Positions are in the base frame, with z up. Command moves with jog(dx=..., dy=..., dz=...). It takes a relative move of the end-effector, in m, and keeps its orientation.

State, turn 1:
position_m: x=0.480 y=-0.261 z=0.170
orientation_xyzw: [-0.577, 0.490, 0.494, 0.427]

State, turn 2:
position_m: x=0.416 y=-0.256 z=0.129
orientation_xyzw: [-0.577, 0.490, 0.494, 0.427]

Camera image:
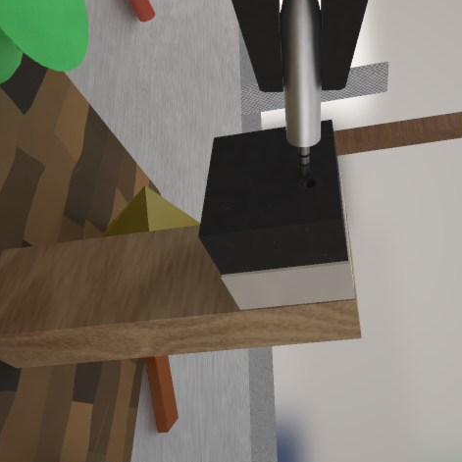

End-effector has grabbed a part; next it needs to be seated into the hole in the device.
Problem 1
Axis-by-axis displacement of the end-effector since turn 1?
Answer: x=-0.064 y=0.005 z=-0.041
